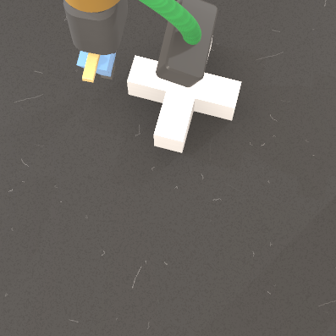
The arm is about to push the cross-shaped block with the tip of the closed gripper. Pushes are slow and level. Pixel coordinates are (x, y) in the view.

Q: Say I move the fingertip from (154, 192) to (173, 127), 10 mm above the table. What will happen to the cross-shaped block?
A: It slides along with almost no turn.

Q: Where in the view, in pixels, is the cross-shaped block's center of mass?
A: (183, 88)

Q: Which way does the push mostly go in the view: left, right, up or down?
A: up
